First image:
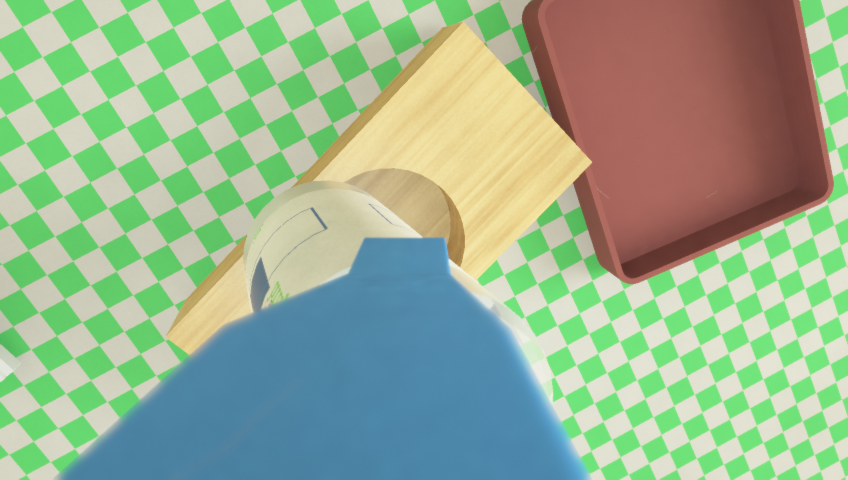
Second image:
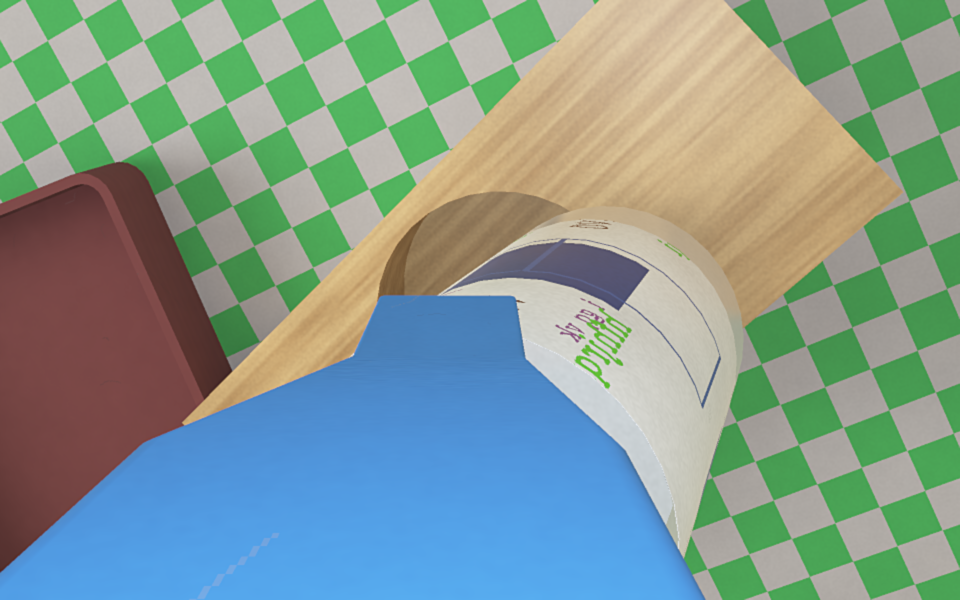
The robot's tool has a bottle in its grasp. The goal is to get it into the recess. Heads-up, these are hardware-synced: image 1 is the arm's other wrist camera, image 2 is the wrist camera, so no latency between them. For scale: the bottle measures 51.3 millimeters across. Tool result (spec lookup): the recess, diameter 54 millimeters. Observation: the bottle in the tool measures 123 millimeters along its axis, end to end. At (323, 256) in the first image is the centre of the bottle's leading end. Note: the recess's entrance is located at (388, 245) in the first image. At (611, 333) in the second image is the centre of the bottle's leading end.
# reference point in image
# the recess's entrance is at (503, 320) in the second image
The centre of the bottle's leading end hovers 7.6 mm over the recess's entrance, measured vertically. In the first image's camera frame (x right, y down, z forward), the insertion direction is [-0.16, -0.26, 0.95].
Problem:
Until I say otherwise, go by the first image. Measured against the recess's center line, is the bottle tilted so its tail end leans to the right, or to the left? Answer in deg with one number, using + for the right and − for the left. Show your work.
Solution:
Leading end at (323, 256)
20 mm back along its center line: (334, 274)
If it were straight, that would be at (323, 274)
The difference has a component of 9.9 px to the right
At about 3.35 px/mm, that's 9.9 / 3.35 = 3.0 mm
Its tail end leans asin(3.0 / 20) = 9° that way, so its leading end points to the left
Answer: 9
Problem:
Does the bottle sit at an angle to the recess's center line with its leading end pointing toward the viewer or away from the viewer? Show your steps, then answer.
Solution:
If it were straight, the bottle would be seen about 16° from end-on
It's seen about 19° from end-on
Its tail end leans 19 - 16 = 3° away from the viewer, so its leading end points toward the viewer
Answer: toward
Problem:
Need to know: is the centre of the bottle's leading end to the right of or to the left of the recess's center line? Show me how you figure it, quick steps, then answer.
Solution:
Leading end at (323, 256), recess at (388, 245)
Gap along the axis ≈ 7.6 mm
Pushed straight in, it lands at (322, 250)
Its miss has a component of 65.4 px to the left
Scale that way ≈ 2.93 px/mm
Offset = 65.4 / 2.93 = 22.3 mm
Answer: left
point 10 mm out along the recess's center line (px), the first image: (392, 253)
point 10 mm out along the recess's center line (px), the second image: (496, 334)
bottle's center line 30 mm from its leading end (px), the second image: (577, 379)
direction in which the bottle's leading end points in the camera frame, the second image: [0.31, -0.24, 0.92]
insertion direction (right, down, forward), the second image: [0.16, -0.26, 0.95]
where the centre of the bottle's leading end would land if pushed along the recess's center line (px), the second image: (613, 322)
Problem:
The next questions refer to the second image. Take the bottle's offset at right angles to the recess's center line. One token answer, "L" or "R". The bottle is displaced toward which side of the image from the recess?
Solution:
R
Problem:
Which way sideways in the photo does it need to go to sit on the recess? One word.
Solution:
left
